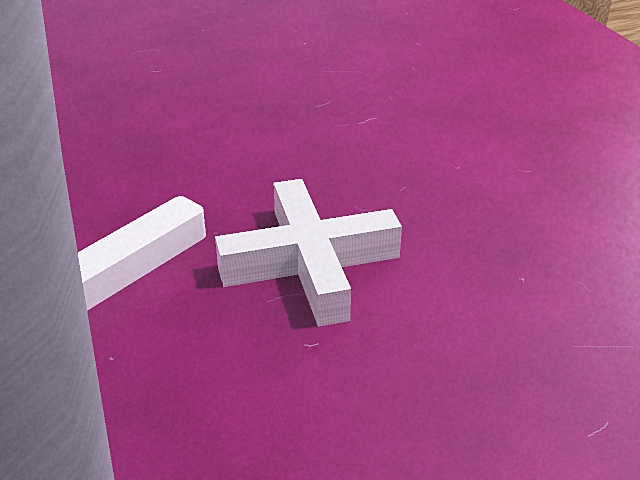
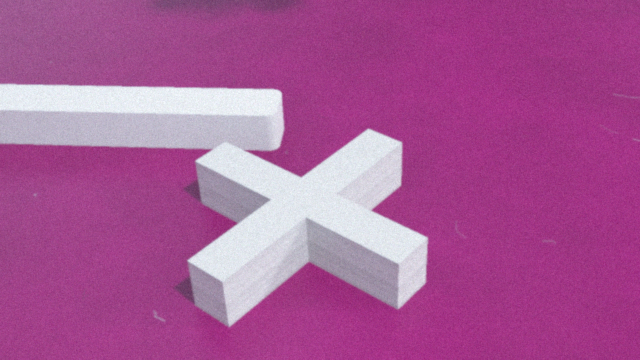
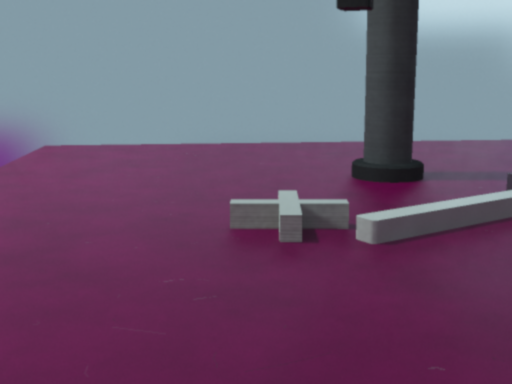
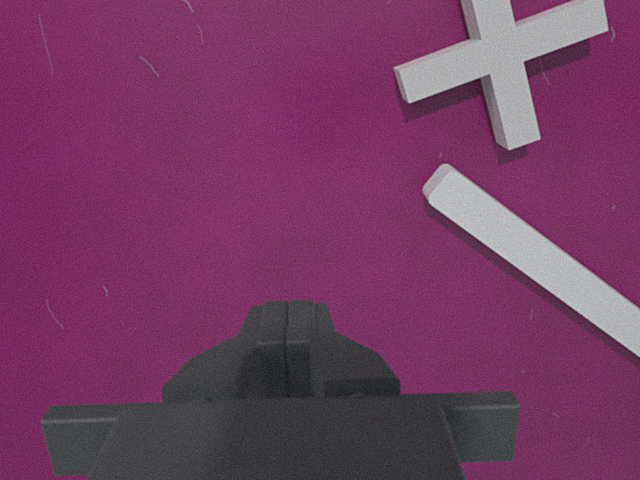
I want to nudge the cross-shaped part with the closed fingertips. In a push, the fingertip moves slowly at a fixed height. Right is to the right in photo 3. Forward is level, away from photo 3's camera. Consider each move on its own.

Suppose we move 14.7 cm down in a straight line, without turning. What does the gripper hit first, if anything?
Nothing

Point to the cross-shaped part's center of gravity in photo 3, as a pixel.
(288, 213)

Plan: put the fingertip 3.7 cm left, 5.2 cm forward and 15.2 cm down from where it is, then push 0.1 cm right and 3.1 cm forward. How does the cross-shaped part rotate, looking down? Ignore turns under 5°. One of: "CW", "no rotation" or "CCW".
no rotation

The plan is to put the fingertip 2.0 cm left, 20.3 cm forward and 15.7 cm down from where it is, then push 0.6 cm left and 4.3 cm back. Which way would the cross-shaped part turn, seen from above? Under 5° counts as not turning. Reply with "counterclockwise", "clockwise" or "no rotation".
no rotation

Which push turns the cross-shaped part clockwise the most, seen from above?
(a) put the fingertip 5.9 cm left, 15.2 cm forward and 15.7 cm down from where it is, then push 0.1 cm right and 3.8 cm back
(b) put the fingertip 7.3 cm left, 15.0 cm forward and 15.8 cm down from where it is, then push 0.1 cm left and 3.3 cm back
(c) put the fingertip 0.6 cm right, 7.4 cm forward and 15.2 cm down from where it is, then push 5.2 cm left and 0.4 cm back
(c)
